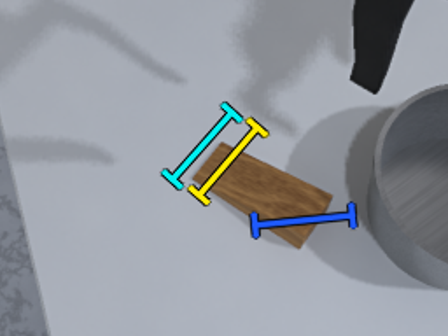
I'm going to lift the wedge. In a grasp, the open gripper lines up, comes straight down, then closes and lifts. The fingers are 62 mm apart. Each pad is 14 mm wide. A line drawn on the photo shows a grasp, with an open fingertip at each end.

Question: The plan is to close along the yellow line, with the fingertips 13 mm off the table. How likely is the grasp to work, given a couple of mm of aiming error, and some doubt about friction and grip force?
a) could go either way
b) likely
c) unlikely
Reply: c
